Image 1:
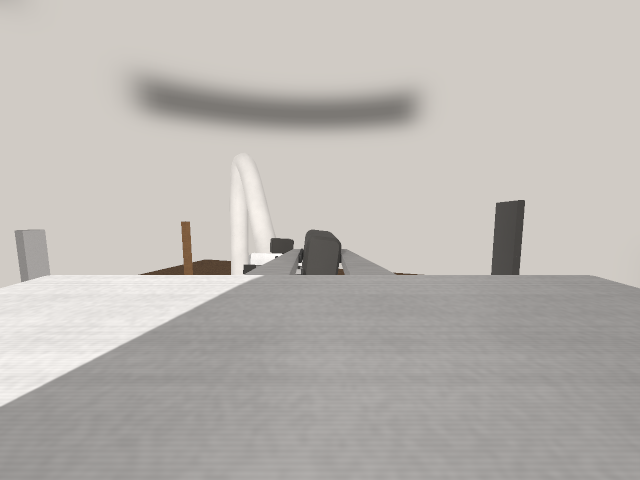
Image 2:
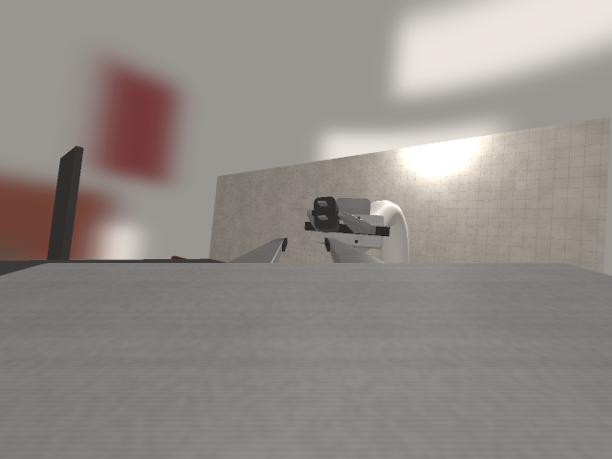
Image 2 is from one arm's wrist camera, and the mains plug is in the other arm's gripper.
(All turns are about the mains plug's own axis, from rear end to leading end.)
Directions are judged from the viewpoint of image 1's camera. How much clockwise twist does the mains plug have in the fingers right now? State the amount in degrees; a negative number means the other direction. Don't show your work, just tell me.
7.2
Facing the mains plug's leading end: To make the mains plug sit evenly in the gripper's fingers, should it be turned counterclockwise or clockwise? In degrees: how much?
Clockwise, 7.2°
